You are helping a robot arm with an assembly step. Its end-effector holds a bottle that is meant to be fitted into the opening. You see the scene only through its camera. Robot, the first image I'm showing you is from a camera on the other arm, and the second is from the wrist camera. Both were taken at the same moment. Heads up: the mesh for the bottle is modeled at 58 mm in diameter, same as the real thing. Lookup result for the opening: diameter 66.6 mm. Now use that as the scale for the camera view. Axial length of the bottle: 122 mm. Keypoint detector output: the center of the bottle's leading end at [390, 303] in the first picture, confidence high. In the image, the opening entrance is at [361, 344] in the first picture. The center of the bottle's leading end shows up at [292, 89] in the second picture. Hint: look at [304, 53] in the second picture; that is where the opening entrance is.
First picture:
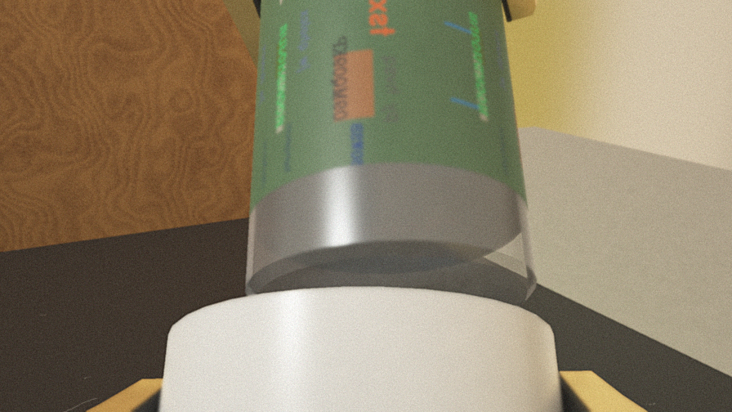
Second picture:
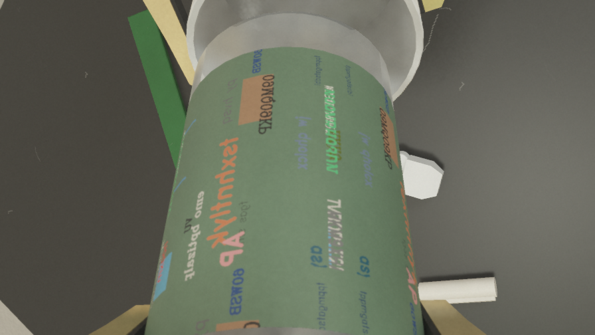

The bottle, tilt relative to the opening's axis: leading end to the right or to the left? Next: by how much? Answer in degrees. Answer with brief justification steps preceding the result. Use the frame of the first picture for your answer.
Leading end at [390, 303]
50 mm back along its center line: [383, 94]
If it were straight, that would be at [386, 93]
The difference has a component of 3.5 px to the left
At about 4.33 px/mm, that's 3.5 / 4.33 = 0.8 mm
Its back end leans asin(0.8 / 50) = 1° that way, so its leading end points to the right
Answer: 1 degree right
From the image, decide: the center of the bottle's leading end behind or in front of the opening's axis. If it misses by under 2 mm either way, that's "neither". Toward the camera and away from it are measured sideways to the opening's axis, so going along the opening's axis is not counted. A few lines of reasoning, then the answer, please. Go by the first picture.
The first picture: leading end at [390, 303], opening at [361, 344]
The second picture: leading end at [292, 89], opening at [304, 53]
Let g be the gap along the axis, d the offset away from the first picture's camera, and s the offset to the right in the first picture
s ≈ 5.9 mm
In the first picture it looks 8.0 mm out along the axis: 0.97 g - 0.23 d + 0.01 s = 8.0
In the second picture it looks 10.7 mm out along the axis: 0.63 g + 0.68 d + 0.36 s = 10.7
Solving: g = 9.2 mm, d = 4.1 mm
Answer: Behind
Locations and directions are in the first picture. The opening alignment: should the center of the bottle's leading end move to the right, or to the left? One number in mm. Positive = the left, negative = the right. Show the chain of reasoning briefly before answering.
Leading end at [390, 303], opening at [361, 344]
Gap along the axis ≈ 9.2 mm
Pushed straight in, it lands at [391, 348]
Its miss has a component of 30.3 px to the right
Scale that way ≈ 5.18 px/mm
Offset = 30.3 / 5.18 = 5.8 mm
Answer: +5.8
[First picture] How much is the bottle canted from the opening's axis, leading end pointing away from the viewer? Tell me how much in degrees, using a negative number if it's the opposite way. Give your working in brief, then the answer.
Leading end at [390, 303]
50 mm back along its center line: [383, 94]
If it were straight, that would be at [386, 93]
The difference has a component of 0.7 px away from the viewer
At about 2.43 px/mm, that's 0.7 / 2.43 = 0.3 mm
Its back end leans asin(0.3 / 50) = 0° that way
Answer: 0
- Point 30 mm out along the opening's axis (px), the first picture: [361, 201]
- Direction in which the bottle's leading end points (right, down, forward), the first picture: [0.02, 0.91, -0.42]
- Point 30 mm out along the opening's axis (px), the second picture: [301, 125]
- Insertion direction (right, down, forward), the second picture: [0.03, -0.77, 0.63]
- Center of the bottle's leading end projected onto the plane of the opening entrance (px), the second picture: [293, 68]
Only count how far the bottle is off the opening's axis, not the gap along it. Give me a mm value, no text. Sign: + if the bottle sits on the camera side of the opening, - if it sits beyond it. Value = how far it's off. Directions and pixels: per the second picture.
-6.3
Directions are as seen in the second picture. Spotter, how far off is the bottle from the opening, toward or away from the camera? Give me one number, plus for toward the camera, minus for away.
-6.3 mm
